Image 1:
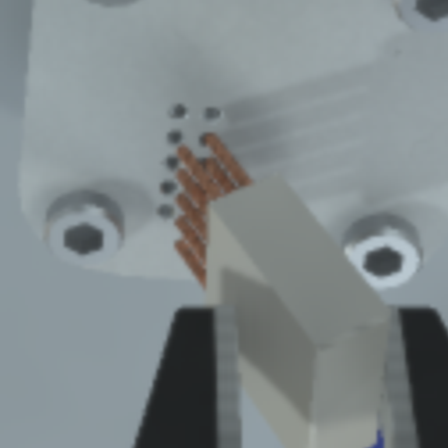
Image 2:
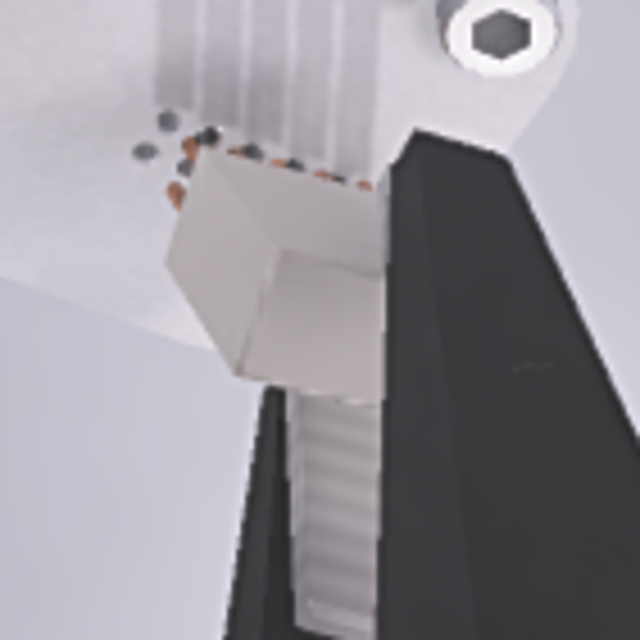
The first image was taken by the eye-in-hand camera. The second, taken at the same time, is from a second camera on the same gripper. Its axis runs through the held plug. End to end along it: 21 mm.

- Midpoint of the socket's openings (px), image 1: (188, 164)
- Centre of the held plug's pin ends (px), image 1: (194, 191)
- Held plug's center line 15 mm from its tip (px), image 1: (299, 331)
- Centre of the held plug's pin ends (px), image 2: (269, 190)
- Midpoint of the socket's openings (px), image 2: (240, 170)
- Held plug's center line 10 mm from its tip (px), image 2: (322, 257)
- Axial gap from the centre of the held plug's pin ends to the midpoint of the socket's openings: 1.3 mm
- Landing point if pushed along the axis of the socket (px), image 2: (269, 171)
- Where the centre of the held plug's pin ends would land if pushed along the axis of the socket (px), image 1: (194, 179)

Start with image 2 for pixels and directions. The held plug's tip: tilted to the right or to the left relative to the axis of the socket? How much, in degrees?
14° left

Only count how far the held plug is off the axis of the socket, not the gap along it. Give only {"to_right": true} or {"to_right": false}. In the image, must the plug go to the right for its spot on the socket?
{"to_right": false}

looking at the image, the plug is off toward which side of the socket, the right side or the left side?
the right side

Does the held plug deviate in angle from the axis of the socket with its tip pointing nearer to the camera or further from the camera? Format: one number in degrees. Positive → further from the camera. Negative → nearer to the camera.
+26

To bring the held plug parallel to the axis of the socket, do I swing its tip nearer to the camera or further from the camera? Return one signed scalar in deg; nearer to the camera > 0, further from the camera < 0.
+26

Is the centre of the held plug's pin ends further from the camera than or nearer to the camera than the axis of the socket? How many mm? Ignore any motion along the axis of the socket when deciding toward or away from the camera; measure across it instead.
0.2 mm further

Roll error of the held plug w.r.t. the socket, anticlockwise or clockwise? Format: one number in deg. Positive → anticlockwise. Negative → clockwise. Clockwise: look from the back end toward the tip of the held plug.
+6

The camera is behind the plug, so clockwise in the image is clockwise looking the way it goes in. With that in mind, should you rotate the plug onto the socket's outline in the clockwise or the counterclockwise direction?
Rotate it in the clockwise direction.

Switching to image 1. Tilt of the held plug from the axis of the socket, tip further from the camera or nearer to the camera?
Nearer
